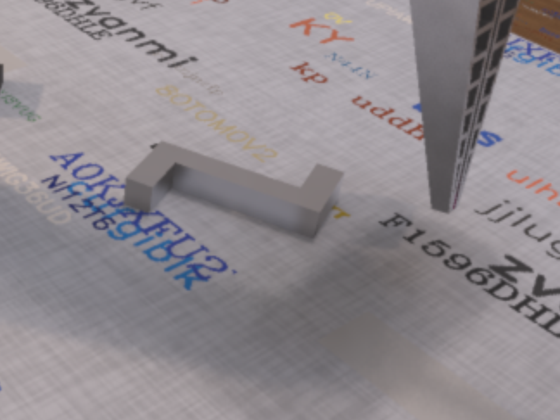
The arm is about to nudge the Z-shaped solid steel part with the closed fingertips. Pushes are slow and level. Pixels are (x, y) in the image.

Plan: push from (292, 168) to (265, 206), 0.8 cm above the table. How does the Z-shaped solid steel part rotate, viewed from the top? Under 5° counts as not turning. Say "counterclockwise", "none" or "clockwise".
clockwise
